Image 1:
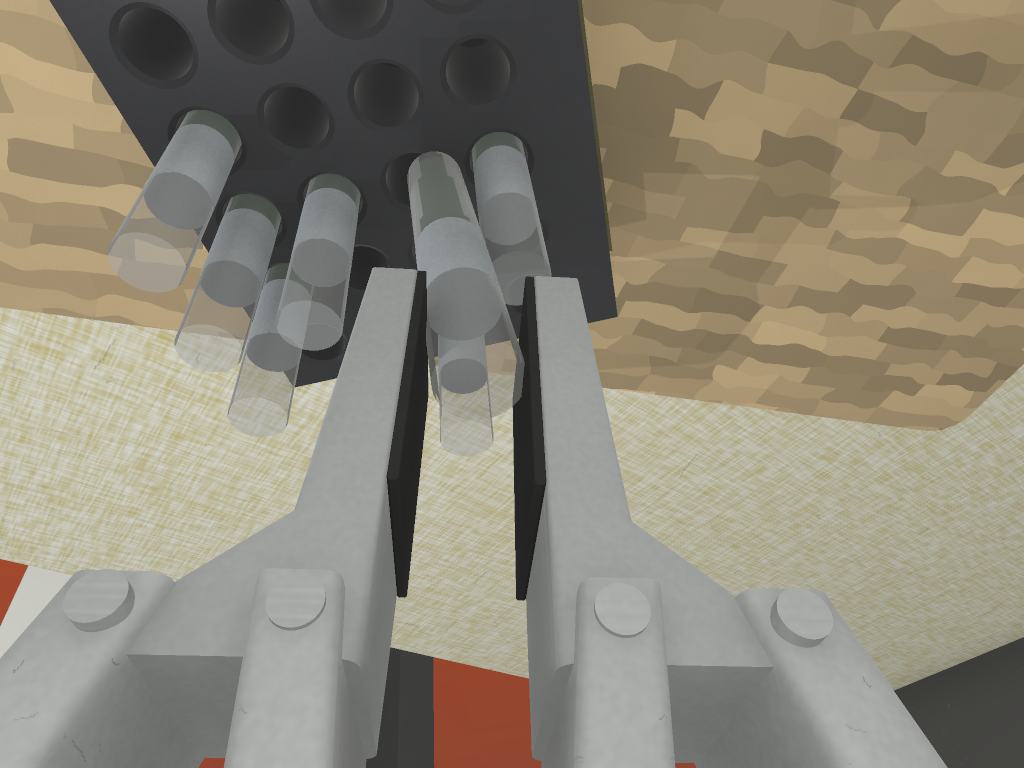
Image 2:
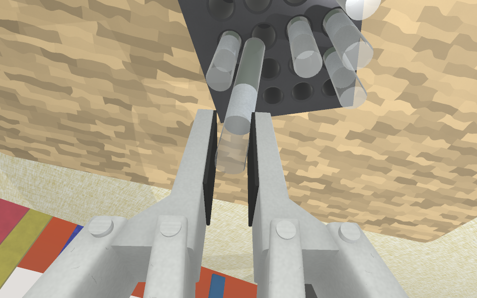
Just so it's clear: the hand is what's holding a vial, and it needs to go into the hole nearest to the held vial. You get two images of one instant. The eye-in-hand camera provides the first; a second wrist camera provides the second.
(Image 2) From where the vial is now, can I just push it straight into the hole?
Not yet. Swing the vial's rear end 4 degrees right and 10 degrees toward the camera, pivoting on its tip. Move the vial 4.7 mm right and 4.1 mm toward the camera. Then push it straight in.
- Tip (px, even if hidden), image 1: (434, 177)
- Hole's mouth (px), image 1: (415, 183)
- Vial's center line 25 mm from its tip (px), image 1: (443, 216)
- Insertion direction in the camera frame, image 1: [-0.09, -0.70, 0.71]
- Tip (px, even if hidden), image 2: (254, 46)
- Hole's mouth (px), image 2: (263, 36)
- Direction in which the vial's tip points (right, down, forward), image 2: [0.14, -0.80, 0.58]
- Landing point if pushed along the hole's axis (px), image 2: (255, 43)
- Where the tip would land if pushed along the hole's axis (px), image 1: (434, 166)
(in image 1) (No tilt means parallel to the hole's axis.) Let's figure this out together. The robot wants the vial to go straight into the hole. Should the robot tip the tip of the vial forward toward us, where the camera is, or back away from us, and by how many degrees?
Forward toward us, 11 degrees.
